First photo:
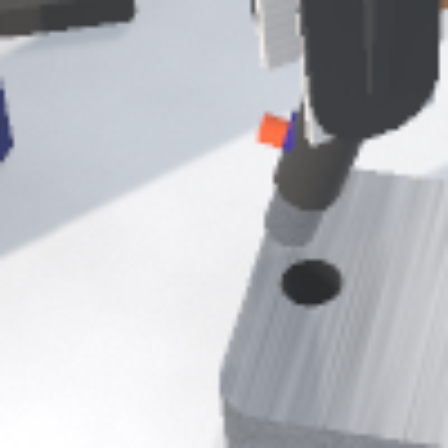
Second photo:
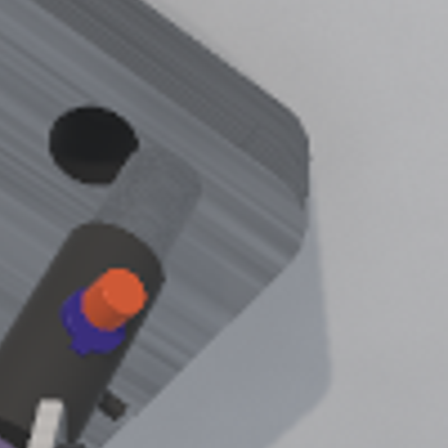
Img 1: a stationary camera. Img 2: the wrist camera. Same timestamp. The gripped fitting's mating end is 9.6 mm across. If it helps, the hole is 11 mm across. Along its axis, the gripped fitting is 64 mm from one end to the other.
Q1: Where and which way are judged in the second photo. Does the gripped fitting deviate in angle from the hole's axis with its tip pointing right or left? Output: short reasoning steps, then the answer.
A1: Tip at (164, 179)
30 mm back along its center line: (56, 361)
If it were straight, that would be at (133, 341)
The difference has a component of 69.4 px left
At about 9.74 px/mm, that's 69.4 / 9.74 = 7.1 mm
Its rear end leans asin(7.1 / 30) = 14° that way, so its tip points right
Final answer: Right
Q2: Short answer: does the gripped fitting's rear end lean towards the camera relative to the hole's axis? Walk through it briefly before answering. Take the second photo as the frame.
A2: Tip at (164, 179)
30 mm back along its center line: (56, 361)
If it were straight, that would be at (133, 341)
The difference has a component of 47.7 px away from the camera
At about 7.4 px/mm, that's 47.7 / 7.4 = 6.4 mm
Its rear end leans asin(6.4 / 30) = 12° that way, so its tip points towards the camera
Final answer: No
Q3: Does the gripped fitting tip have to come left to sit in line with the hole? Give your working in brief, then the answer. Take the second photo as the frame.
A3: Tip at (164, 179), hole at (93, 146)
Gap along the axis ≈ 6.0 mm
Pushed straight in, it lands at (170, 152)
Its miss has a component of 75.4 px right
Scale that way ≈ 8.42 px/mm
Offset = 75.4 / 8.42 = 9.0 mm
Final answer: Yes
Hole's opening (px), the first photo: (311, 282)
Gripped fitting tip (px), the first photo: (290, 224)
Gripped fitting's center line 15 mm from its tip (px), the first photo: (308, 180)
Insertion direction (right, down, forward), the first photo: [0.04, 0.70, 0.71]
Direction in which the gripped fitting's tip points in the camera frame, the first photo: [-0.22, 0.54, 0.81]
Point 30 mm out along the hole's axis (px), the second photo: (53, 298)
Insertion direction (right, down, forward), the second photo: [0.08, -0.68, 0.73]
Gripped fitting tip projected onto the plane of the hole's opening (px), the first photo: (291, 247)
